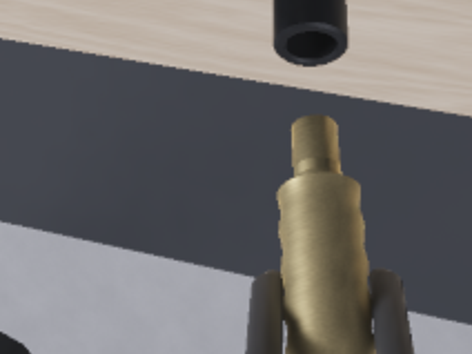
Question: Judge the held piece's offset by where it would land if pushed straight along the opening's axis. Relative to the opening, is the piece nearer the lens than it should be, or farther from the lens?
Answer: Farther
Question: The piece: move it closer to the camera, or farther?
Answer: Closer
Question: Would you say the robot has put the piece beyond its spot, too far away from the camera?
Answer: Yes
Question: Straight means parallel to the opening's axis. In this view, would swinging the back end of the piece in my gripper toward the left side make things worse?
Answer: No
